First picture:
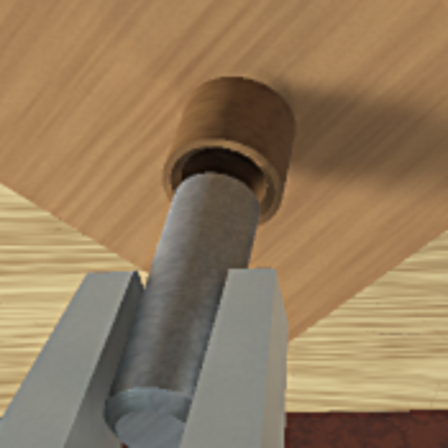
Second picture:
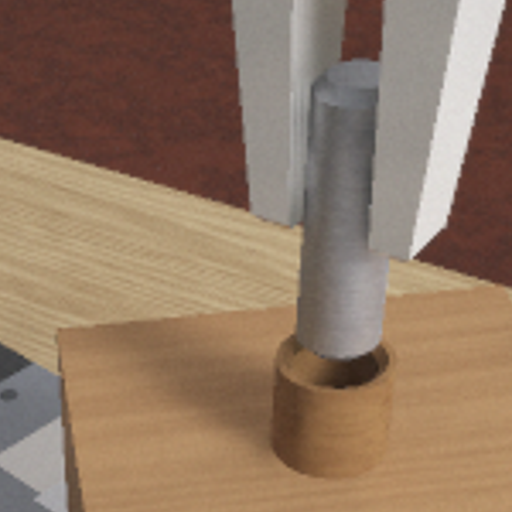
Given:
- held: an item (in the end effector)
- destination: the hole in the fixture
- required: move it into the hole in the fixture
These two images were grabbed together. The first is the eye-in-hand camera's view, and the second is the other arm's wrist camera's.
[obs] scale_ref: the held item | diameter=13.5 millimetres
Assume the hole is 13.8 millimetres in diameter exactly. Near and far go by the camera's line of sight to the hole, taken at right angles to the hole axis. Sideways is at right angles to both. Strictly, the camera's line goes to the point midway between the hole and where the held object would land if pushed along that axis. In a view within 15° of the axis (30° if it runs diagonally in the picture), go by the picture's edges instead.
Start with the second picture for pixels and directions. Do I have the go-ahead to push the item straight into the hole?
Yes. It's lined up and straight, so slide it straight in.
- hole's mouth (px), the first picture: [222, 187]
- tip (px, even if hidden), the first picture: [219, 198]
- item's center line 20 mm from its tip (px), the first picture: [195, 286]
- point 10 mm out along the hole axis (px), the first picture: [211, 228]
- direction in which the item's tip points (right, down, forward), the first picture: [0.00, -0.69, 0.73]
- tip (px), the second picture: [337, 343]
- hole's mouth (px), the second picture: [336, 358]
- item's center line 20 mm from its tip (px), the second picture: [346, 235]
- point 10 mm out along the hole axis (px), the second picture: [340, 306]
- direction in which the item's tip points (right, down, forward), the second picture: [0.09, 0.76, 0.65]
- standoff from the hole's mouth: 2.8 mm
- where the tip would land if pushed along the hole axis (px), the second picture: [336, 358]
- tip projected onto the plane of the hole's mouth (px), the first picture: [222, 187]
